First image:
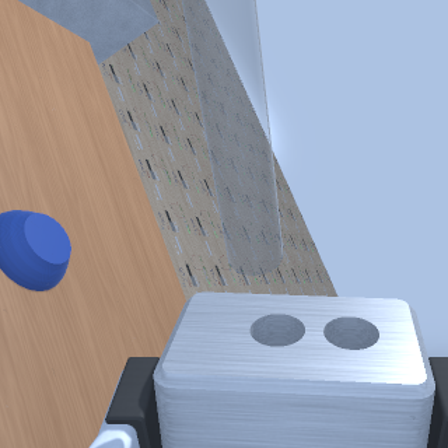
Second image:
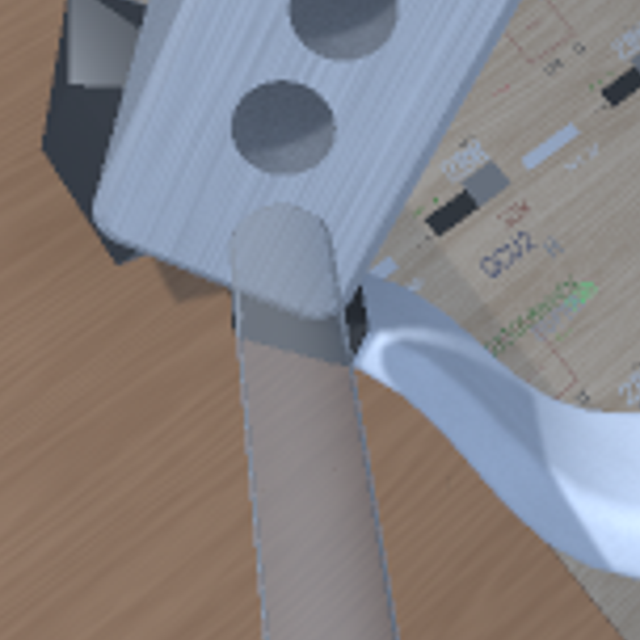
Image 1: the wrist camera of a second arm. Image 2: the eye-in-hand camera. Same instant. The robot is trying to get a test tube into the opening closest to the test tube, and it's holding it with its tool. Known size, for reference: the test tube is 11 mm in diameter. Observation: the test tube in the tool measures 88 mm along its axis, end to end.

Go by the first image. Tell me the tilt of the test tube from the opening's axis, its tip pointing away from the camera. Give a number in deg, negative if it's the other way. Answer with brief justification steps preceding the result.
If it were straight, the test tube would be seen about 62° from end-on
It's seen about 54° from end-on
Its back end leans 62 - 54 = 8° nearer to the camera, so its tip points further from the camera
So: 8
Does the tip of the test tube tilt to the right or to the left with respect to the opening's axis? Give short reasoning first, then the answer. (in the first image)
Tip at (256, 260)
30 mm back along its center line: (235, 117)
If it were straight, that would be at (252, 109)
The difference has a component of 15.9 px to the left
At about 5.83 px/mm, that's 15.9 / 5.83 = 2.7 mm
Its back end leans asin(2.7 / 30) = 5° that way, so its tip points to the right
So: Right
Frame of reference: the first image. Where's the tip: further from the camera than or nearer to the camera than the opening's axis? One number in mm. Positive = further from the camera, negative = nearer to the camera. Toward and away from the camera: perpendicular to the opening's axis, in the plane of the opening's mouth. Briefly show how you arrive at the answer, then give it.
The first image: tip at (256, 260), opening at (277, 329)
The second image: tip at (280, 241), opening at (283, 129)
Let g be the gap along the axis, d the offset away from the first image's camera, and s the offset to the right in the first image
s ≈ -4.2 mm
In the first image it looks 13.6 mm out along the axis: 0.82 g + 0.58 d + 0.01 s = 13.6
In the second image it looks 0.5 mm across the axis (right is positive): -0.97 d + 0.24 s = 0.5
Solving: g = 17.7 mm, d = -1.6 mm
So: -1.6
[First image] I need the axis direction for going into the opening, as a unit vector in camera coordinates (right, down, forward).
[-0.01, 0.91, 0.41]
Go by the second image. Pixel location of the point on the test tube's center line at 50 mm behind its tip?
(327, 608)
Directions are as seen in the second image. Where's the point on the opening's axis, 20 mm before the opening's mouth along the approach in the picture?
(277, 214)
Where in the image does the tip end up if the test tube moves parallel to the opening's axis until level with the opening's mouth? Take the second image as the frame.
(285, 164)
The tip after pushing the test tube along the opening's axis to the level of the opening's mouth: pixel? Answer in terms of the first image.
(258, 334)
